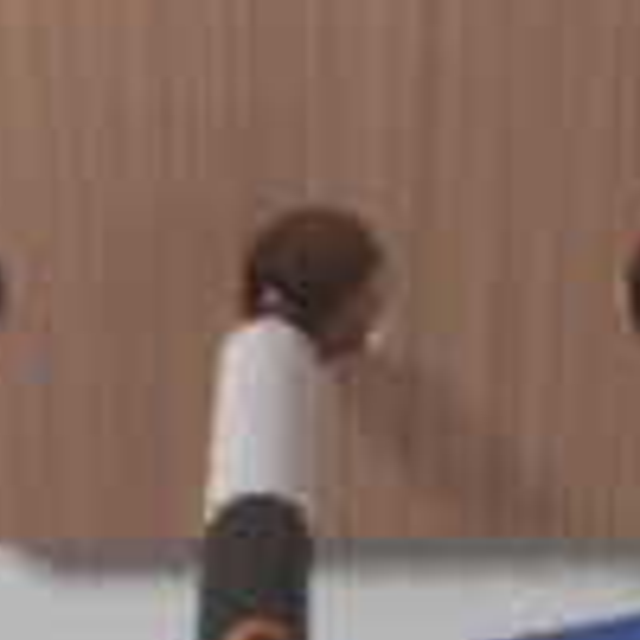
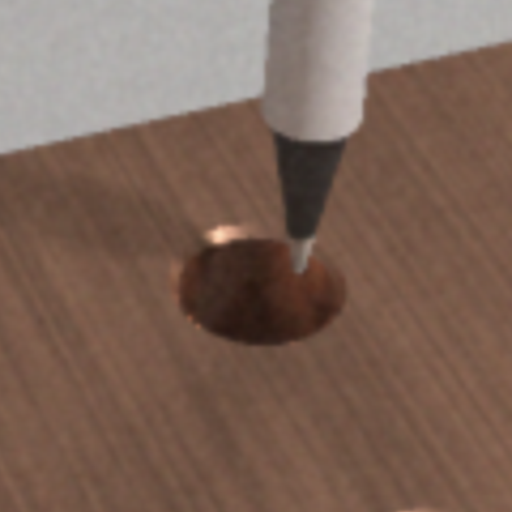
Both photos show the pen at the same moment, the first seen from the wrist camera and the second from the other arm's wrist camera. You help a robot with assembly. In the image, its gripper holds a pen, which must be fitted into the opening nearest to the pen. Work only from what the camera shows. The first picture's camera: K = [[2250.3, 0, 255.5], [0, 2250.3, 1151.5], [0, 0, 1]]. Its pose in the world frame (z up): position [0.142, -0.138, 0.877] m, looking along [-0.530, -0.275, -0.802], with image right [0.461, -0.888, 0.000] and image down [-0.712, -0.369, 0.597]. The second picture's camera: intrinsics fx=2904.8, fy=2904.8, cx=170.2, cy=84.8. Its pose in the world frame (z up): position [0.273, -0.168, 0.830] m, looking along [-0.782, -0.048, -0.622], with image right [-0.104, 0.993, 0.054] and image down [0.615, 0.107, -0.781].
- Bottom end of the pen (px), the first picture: (272, 295)
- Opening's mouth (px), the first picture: (313, 292)
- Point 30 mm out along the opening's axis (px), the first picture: (321, 401)
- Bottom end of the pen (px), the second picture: (298, 271)
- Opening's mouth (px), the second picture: (257, 283)
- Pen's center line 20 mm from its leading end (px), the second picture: (315, 72)
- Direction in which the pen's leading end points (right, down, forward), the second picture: [-0.05, 0.84, 0.54]
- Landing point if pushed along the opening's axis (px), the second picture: (297, 272)
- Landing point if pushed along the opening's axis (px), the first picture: (272, 295)
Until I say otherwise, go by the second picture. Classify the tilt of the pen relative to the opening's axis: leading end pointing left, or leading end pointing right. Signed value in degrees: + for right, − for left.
1
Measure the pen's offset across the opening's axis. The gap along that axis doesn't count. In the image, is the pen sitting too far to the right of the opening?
Yes
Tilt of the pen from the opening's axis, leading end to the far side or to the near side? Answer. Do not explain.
Near side
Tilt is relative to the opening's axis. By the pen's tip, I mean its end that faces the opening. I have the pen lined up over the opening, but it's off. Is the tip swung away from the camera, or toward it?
Toward the camera.
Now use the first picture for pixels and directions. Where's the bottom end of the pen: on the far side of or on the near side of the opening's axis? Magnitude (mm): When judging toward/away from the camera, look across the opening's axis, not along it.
0.0 mm
